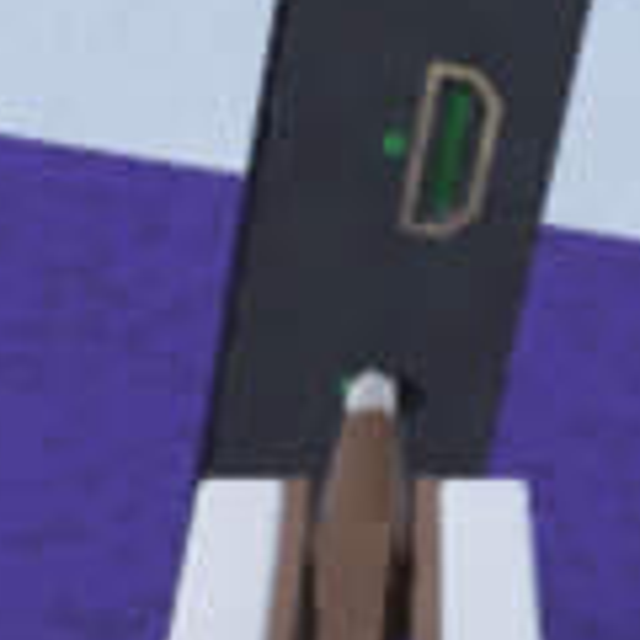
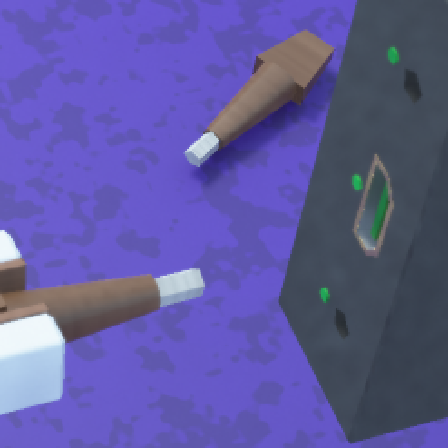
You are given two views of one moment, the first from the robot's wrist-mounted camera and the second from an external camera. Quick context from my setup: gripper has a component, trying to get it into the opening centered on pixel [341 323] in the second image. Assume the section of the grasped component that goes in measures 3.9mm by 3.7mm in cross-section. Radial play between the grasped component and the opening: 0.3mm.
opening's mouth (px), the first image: (401, 396)
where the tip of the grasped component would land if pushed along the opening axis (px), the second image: (343, 245)
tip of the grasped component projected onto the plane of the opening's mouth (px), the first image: (378, 272)
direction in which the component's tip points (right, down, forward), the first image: [0.00, -0.34, 0.94]
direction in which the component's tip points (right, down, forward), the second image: [0.94, -0.20, 0.28]
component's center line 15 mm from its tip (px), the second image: (92, 307)
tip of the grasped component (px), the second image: (199, 281)

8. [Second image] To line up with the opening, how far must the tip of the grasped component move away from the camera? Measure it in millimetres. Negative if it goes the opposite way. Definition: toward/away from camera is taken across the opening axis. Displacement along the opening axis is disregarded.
+8
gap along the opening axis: 21 mm
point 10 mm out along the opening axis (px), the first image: (400, 454)
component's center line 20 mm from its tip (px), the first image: (365, 535)
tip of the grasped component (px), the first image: (372, 391)

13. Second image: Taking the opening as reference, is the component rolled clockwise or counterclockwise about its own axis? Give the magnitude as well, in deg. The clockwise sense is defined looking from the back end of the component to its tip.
Can't tell exactly from this view: probably between 6 degrees clockwise and 23 degrees counterclockwise. A closer look or another angle would help.
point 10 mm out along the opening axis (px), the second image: (274, 340)

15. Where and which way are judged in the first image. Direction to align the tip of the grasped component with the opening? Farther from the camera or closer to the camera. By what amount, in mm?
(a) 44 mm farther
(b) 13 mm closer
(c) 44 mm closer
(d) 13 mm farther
d

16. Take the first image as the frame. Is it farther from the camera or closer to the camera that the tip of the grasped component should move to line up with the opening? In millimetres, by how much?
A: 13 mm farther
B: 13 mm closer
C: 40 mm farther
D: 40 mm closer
A
